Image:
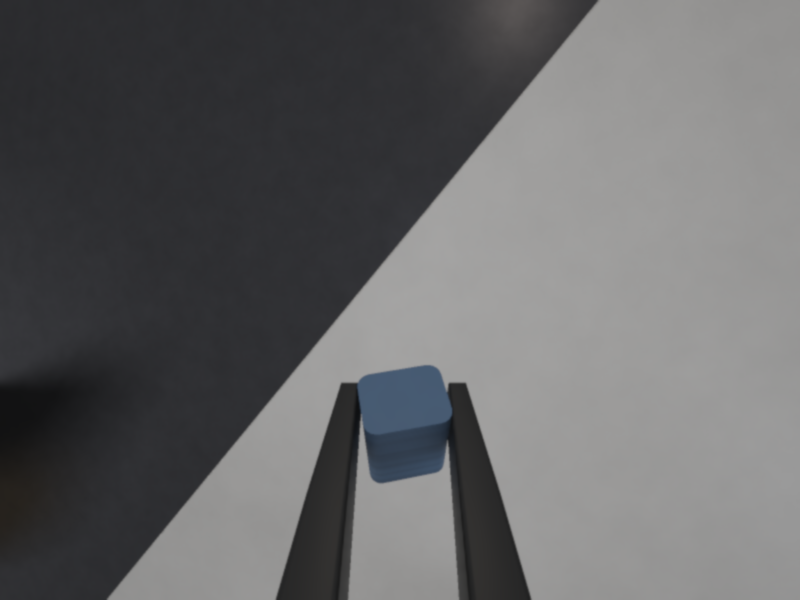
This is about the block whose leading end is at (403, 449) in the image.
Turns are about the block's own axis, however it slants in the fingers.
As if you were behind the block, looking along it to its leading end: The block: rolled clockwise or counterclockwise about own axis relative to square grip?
Counterclockwise
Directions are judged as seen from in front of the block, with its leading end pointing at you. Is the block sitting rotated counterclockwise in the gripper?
No
